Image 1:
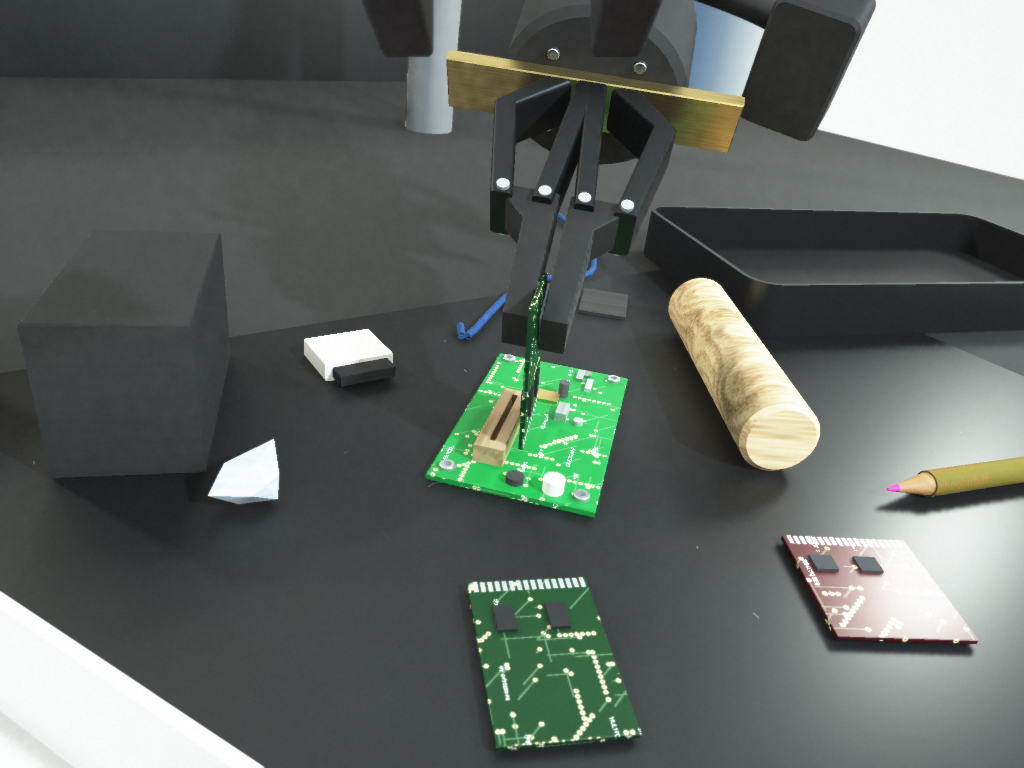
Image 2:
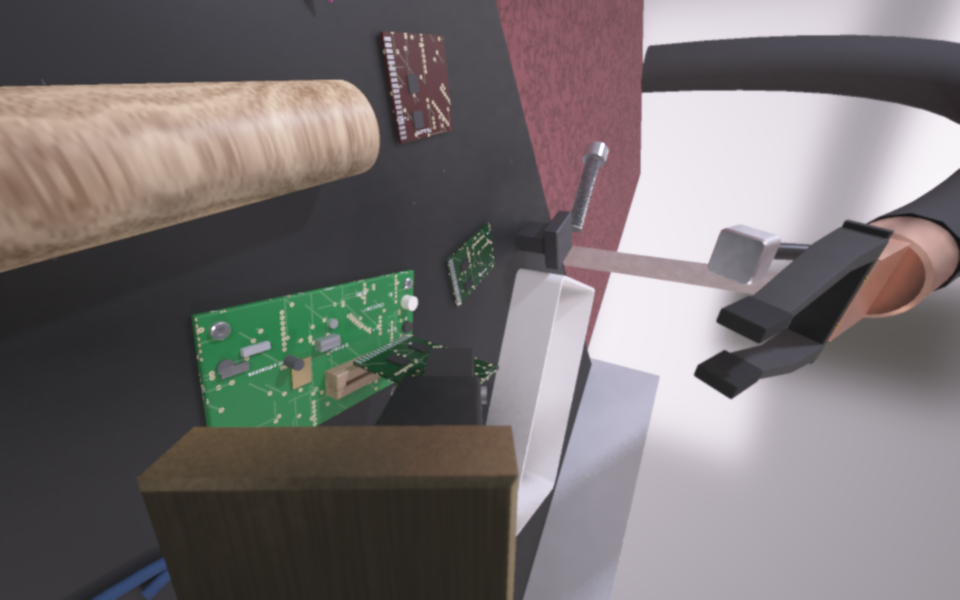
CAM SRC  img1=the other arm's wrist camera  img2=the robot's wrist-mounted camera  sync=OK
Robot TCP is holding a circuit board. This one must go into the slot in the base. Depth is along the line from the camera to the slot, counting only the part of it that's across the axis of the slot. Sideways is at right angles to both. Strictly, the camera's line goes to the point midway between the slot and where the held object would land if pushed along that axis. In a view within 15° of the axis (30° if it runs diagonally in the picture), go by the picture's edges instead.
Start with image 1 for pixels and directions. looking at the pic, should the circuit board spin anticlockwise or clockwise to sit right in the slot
clockwise
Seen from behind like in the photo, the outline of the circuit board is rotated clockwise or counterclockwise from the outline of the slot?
counterclockwise
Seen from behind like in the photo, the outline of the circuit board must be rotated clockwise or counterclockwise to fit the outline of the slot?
clockwise
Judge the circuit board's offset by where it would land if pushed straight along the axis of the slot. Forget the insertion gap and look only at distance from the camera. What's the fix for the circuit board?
Move it away from the camera.
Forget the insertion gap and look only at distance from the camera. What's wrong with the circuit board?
Too close to the camera.
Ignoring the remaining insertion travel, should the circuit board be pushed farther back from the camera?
Yes.
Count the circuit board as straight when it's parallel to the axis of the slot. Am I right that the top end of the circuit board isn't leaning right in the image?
Yes
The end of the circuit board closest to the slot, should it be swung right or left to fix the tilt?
It should be swung left.
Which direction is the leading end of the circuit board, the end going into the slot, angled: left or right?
right
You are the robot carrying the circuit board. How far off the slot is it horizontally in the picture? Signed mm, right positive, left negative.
+8.7 mm
